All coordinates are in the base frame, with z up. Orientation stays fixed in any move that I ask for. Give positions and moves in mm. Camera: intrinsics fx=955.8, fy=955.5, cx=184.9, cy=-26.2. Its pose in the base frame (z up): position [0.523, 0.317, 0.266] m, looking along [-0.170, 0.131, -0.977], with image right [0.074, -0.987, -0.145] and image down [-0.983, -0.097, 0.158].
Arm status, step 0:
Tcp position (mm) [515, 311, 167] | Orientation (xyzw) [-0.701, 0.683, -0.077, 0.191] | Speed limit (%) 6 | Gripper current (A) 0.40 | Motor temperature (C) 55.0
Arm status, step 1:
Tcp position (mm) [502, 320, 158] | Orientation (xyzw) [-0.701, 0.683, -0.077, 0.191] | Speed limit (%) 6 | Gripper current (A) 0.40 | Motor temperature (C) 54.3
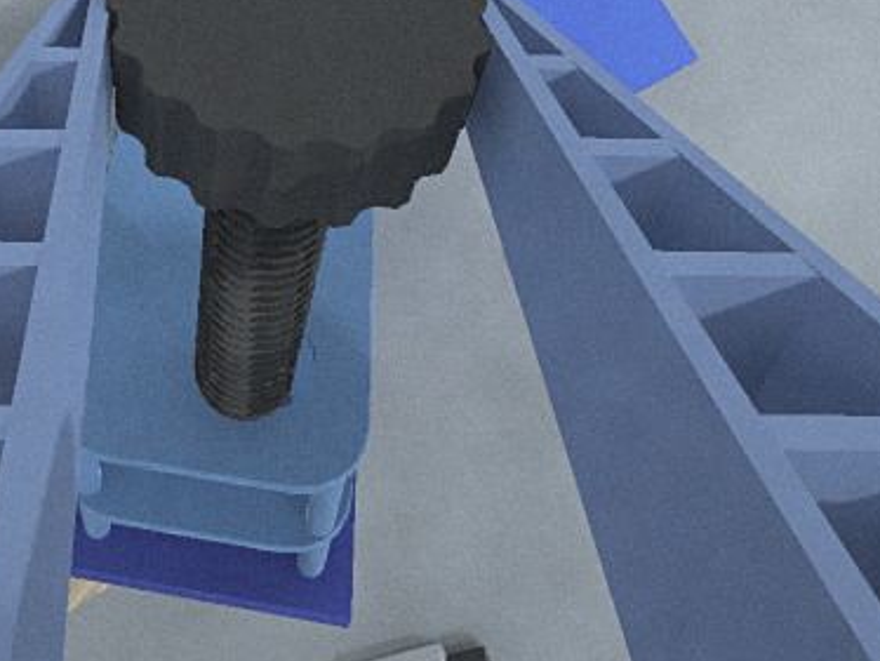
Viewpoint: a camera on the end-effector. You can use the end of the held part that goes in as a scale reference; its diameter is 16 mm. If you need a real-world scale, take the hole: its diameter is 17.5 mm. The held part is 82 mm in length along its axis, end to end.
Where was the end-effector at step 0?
[515, 311, 167]
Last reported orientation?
[-0.701, 0.683, -0.077, 0.191]
